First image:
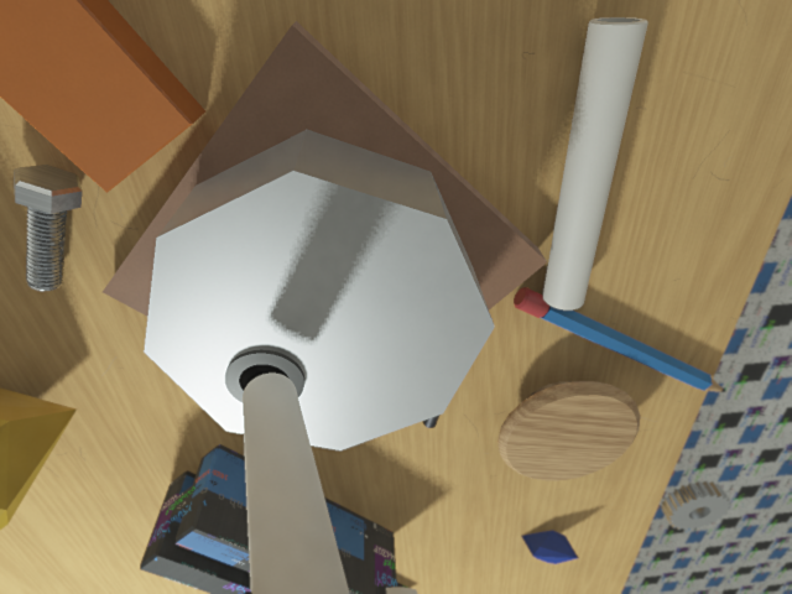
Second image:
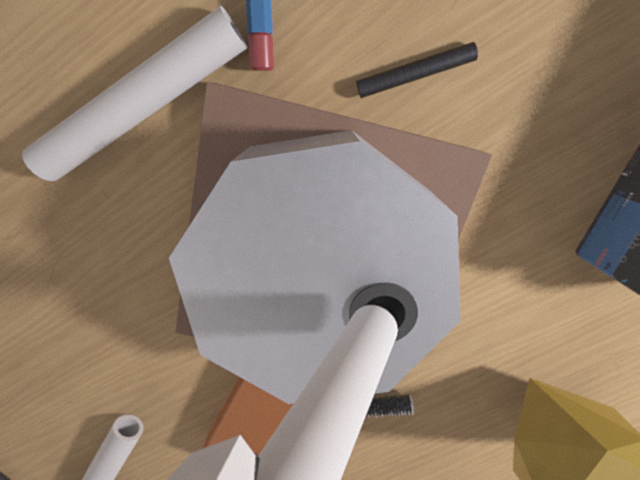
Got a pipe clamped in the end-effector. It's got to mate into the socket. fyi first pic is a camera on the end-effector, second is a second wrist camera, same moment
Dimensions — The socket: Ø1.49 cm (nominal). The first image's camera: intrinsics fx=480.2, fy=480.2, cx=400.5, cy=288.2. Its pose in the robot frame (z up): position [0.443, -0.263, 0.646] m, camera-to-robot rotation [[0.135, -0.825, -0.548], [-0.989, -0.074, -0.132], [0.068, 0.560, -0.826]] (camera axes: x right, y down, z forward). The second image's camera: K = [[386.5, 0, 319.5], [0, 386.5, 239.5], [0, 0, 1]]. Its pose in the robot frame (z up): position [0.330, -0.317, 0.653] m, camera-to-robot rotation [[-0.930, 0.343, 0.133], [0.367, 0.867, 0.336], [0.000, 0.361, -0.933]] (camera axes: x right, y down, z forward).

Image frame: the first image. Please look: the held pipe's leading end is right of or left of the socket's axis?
Right

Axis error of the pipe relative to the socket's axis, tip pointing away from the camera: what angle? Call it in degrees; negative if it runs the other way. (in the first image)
20

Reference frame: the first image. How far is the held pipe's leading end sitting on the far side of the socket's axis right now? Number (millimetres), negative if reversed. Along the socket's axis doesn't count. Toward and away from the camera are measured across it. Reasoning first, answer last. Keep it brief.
The first image: tip at [269, 397], socket at [264, 382]
The second image: tip at [373, 327], socket at [383, 315]
Let g be the gap along the axis, d the offset away from the first image's camera, and s the offset to the right in the first image
s ≈ 2.2 mm
In the first image it looks 3.6 mm out along the axis: 0.72 g + 0.7 d - 0.01 s = 3.6
In the second image it looks -3.9 mm across the axis (right is positive): 1.0 d + 0.09 s = -3.9
Solving: g = 9.0 mm, d = -4.1 mm
=> -4.1

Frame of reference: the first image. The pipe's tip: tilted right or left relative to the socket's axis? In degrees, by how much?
Left, 10°
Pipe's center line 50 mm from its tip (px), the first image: [290, 530]
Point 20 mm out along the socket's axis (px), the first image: [252, 437]
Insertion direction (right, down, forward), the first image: [-0.07, -0.56, 0.83]
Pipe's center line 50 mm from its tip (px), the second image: [313, 441]
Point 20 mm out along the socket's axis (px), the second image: [394, 352]
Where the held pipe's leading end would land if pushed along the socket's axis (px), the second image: [370, 311]
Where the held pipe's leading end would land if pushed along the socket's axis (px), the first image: [274, 374]

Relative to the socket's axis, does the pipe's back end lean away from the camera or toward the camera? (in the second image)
Toward

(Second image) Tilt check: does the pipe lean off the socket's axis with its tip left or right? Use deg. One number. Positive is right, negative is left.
19

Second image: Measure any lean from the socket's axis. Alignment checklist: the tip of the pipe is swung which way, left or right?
right
